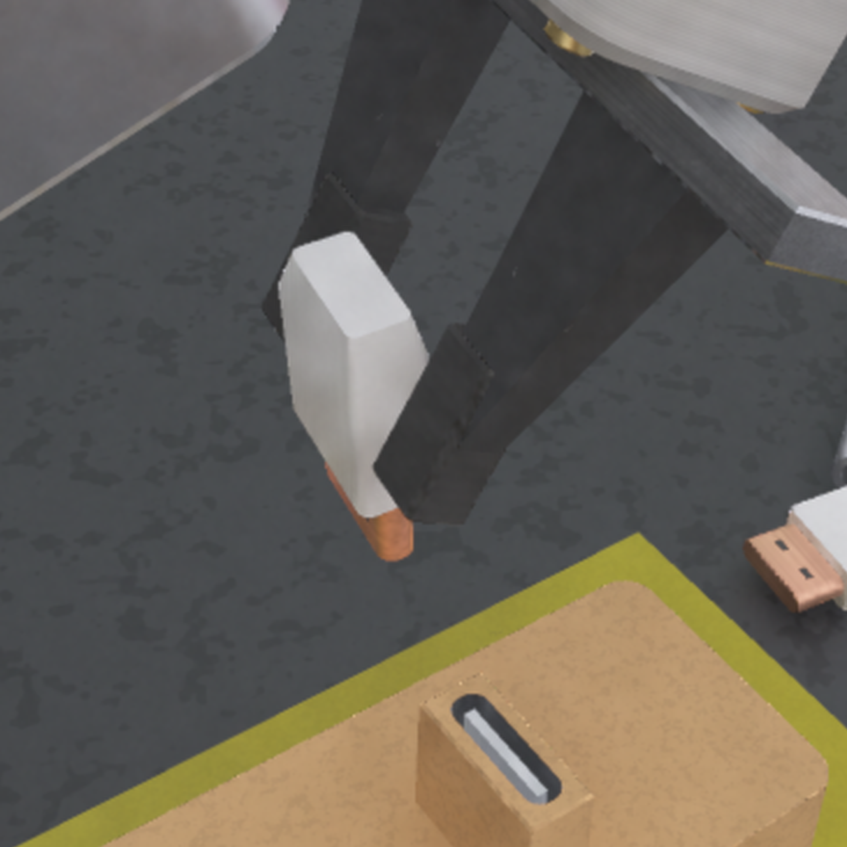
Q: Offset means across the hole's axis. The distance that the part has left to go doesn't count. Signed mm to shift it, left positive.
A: -17.3 mm

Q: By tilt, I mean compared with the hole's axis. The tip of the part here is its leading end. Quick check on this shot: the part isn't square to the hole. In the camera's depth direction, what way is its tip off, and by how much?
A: Away from the camera, 5°

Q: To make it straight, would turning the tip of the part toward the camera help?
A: Yes

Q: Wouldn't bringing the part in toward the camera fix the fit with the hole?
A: Yes

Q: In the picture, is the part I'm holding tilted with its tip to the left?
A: No

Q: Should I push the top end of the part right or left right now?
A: Right

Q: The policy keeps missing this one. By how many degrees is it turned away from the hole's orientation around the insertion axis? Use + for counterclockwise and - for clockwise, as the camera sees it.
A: -8°
